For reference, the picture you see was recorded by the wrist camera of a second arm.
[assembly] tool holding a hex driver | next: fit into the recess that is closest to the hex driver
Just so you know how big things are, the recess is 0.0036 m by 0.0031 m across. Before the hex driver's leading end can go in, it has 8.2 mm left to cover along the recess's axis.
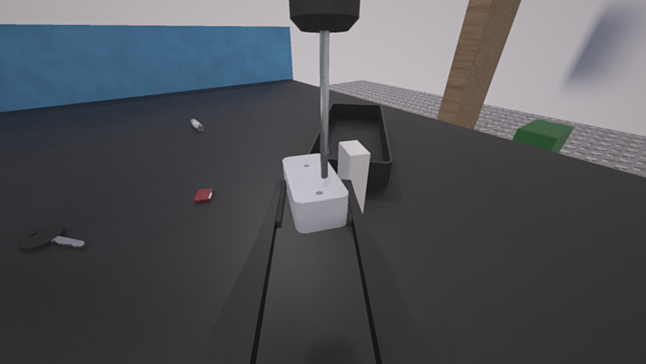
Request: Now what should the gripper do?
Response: Roll the hex driver 4° clockwise, as seen from its back end. Move the hex driver 2.1 mm left and 1.5 mm away from the camera. Then slide it straight in.

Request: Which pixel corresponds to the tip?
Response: [324, 177]

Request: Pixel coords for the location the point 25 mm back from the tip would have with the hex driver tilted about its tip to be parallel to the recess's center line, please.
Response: [323, 114]

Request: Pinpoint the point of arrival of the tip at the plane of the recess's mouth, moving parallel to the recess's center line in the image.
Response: [324, 194]
